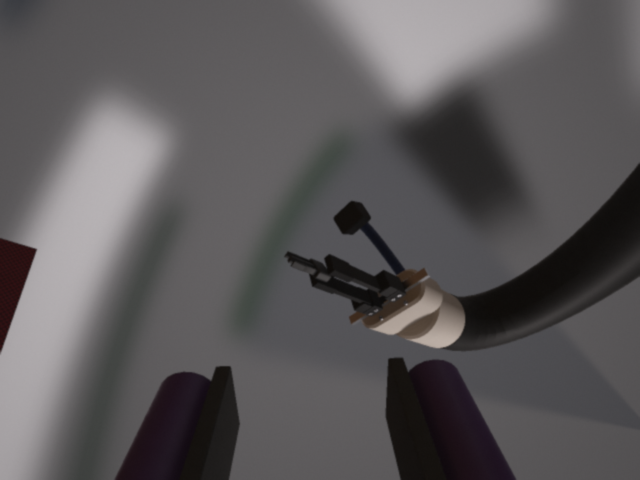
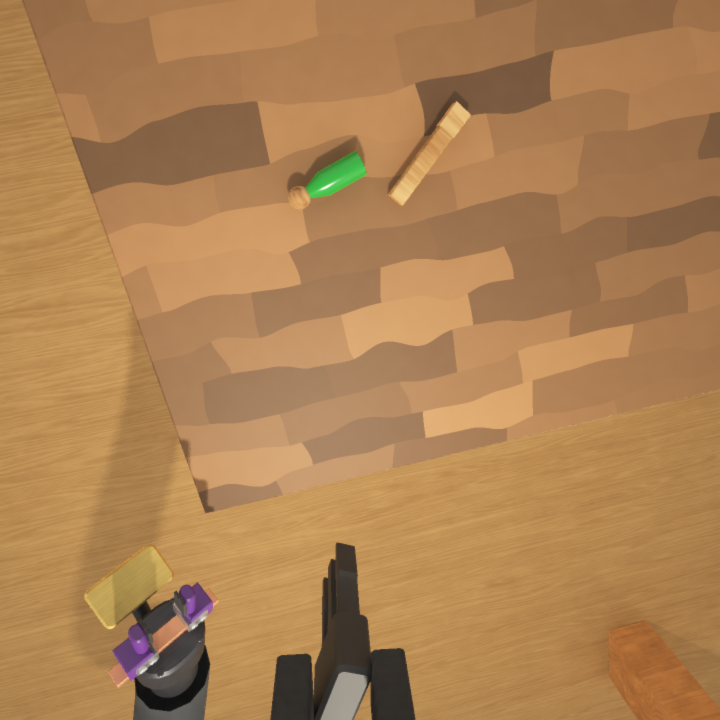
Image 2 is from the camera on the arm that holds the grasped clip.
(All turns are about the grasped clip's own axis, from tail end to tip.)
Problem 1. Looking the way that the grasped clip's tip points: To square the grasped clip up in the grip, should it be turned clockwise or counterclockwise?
counterclockwise
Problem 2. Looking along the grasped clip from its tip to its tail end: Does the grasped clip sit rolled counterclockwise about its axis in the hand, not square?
yes
